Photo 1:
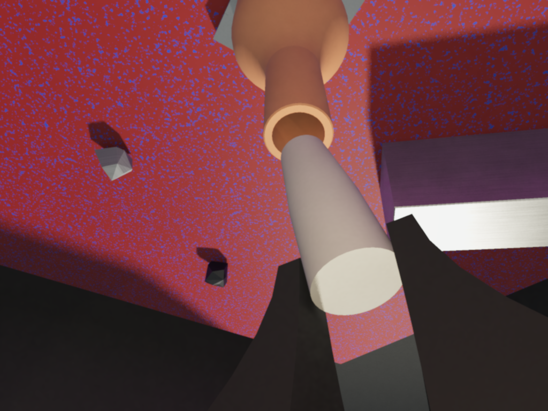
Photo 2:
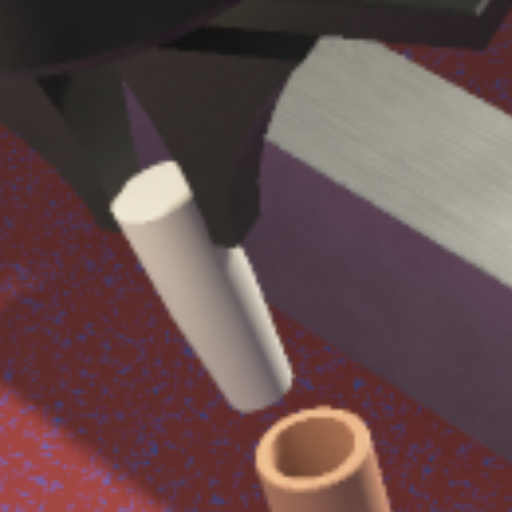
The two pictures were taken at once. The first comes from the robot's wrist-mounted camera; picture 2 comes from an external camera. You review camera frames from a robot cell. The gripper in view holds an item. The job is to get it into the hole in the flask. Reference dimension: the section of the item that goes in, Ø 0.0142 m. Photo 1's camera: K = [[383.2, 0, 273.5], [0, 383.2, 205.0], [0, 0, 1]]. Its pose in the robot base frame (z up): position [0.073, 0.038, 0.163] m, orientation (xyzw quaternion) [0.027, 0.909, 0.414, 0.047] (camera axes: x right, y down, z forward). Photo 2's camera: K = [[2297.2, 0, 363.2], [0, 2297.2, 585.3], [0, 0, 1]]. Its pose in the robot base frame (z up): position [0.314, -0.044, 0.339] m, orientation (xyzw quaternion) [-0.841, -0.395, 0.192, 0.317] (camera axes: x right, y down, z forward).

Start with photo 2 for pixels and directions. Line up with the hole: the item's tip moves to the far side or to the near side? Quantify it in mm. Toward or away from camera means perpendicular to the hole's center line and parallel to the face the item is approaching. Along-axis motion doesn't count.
1.6 mm to the far side

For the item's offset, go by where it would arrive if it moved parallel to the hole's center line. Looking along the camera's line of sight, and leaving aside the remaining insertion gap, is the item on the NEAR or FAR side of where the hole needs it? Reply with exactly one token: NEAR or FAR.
NEAR

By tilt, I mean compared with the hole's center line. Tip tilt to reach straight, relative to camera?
6.2° away from the camera.

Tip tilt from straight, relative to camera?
6.2° toward the camera.

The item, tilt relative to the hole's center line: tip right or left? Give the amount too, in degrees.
8.3° right

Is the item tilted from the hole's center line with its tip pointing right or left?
right
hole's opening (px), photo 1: [298, 135]
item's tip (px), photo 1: [303, 156]
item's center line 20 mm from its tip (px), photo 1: [325, 207]
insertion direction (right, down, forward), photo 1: [0.00, -0.68, 0.73]
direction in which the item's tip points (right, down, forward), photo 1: [-0.15, -0.60, 0.79]
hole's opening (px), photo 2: [311, 447]
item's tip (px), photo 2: [260, 387]
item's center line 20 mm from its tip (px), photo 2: [211, 292]
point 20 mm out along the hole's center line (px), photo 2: [285, 358]
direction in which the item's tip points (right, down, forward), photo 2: [0.36, 0.69, 0.63]
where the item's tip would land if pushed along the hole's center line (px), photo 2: [284, 462]
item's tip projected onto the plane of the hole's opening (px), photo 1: [300, 118]
